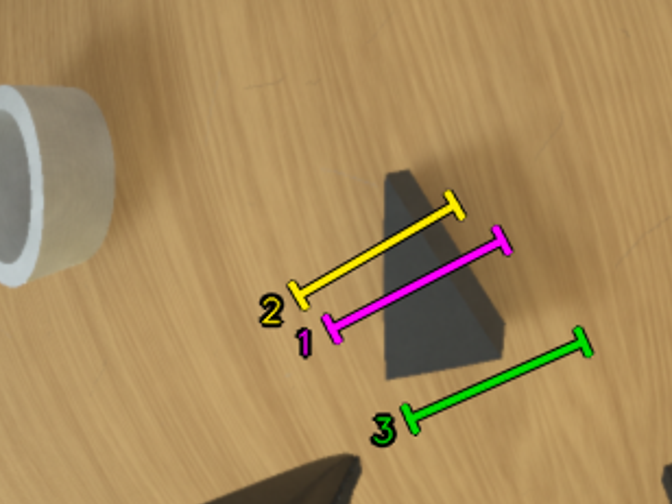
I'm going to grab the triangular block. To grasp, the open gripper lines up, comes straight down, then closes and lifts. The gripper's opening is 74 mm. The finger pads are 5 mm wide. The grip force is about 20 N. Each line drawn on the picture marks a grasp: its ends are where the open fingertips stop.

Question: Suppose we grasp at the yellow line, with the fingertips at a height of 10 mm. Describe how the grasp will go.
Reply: It's held firmly, and lifts cleanly.
